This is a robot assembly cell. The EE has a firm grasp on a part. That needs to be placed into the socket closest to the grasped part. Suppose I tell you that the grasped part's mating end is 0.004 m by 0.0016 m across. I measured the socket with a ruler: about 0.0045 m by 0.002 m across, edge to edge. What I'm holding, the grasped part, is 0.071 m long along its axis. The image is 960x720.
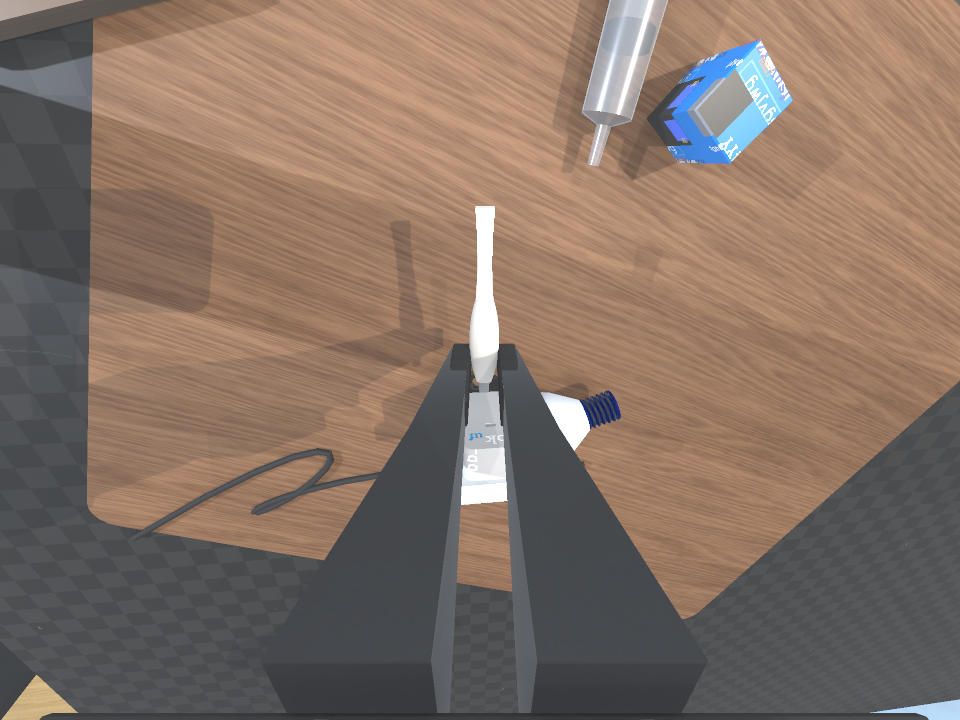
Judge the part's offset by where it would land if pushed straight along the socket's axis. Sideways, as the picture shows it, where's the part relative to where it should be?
Too far left
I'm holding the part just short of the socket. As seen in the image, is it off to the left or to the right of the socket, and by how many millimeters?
To the left, 2.7 mm
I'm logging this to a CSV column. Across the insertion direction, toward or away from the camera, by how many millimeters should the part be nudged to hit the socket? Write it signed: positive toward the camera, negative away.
2.2
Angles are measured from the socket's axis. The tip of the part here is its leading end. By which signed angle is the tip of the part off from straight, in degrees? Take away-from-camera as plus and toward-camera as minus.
+2°
